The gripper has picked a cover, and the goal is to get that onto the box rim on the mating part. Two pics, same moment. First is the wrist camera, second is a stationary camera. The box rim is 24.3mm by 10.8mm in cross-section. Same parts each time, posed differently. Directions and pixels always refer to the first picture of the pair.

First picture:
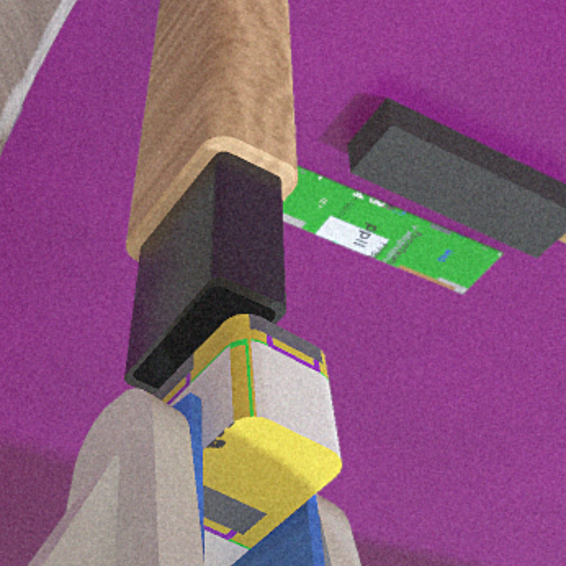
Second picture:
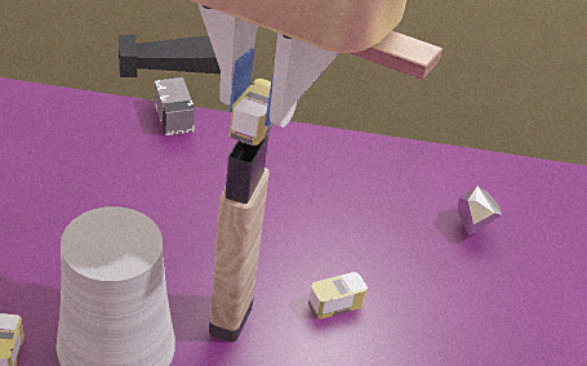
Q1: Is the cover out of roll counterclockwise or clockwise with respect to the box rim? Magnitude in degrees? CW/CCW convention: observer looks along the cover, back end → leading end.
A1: 5° clockwise
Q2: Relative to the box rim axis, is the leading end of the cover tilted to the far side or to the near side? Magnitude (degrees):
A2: 5° to the far side
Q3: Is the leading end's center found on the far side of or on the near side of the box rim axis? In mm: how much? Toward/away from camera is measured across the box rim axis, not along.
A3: 1.6 mm to the near side
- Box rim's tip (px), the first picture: [202, 346]
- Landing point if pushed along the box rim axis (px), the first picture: [219, 338]

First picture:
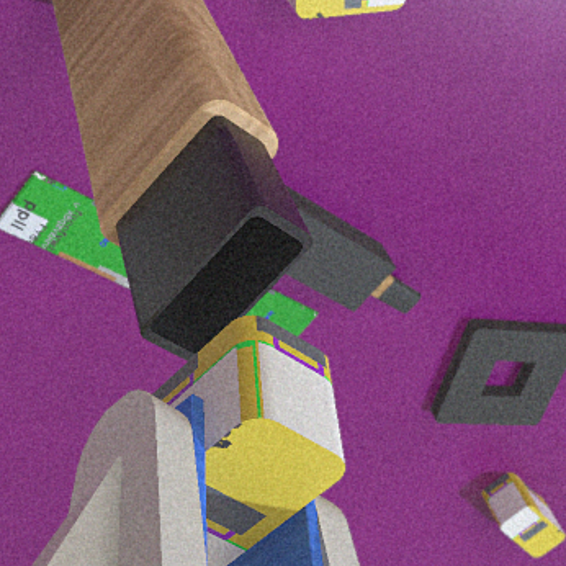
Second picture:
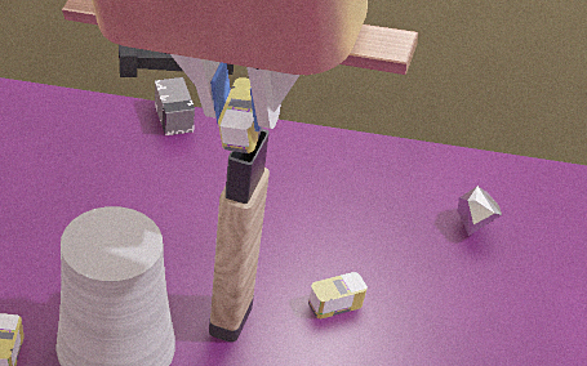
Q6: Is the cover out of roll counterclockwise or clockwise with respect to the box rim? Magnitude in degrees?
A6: 3° counterclockwise
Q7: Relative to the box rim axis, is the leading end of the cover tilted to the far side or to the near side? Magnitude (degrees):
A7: 0°
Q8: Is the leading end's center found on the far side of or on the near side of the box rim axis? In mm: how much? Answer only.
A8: 3.2 mm to the far side
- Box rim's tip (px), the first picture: [226, 287]
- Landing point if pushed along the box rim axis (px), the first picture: [193, 318]
